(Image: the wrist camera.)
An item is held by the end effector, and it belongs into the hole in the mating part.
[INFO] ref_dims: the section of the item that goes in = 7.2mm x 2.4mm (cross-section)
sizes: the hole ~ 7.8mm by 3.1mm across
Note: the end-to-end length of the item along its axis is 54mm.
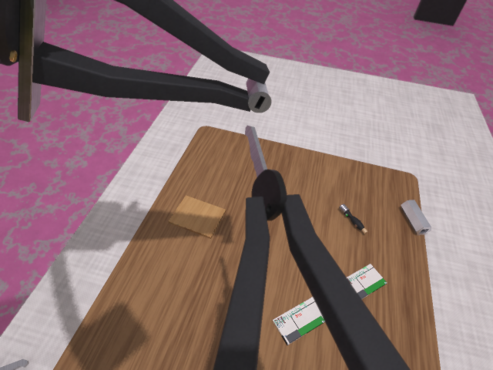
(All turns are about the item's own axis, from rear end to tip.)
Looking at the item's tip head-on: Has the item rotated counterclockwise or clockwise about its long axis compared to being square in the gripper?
Counterclockwise
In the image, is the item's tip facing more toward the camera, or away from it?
Away
